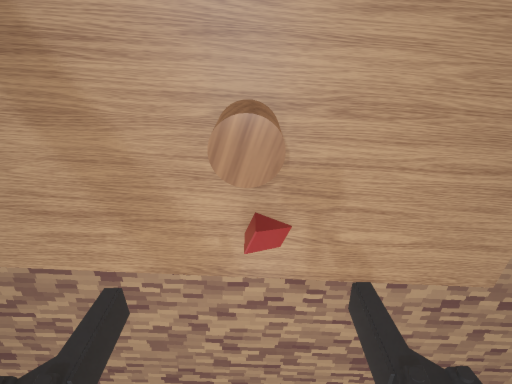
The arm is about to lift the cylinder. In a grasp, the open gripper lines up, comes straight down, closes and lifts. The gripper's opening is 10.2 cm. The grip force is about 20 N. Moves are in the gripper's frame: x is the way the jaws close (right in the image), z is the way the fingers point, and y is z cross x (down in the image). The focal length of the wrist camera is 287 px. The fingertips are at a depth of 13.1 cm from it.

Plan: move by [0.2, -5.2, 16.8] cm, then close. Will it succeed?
No

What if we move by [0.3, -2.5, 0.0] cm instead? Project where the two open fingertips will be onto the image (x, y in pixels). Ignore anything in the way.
[120, 256] and [365, 251]

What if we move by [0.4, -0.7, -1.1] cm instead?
[122, 308] and [370, 302]

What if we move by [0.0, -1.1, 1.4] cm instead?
[132, 261] and [344, 256]

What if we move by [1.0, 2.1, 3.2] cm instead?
[172, 283] and [345, 279]
